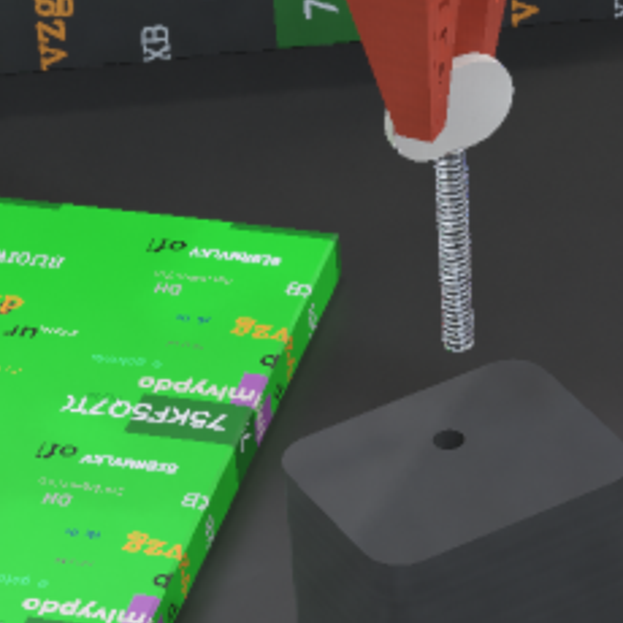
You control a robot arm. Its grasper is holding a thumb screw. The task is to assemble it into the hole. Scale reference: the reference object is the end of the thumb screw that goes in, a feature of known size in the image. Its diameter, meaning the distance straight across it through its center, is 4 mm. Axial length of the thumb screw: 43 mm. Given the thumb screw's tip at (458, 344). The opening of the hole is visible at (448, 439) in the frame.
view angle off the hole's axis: 53 degrees
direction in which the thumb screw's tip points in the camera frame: [0.06, 0.76, 0.65]
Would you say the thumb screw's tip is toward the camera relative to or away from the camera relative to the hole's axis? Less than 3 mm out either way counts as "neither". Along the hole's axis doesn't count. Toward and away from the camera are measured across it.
away
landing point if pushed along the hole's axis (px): (462, 410)
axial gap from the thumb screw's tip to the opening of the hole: 10.7 mm
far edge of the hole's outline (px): (448, 429)
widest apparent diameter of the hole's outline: 33 px
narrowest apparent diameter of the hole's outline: 20 px
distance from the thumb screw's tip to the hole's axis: 6.5 mm
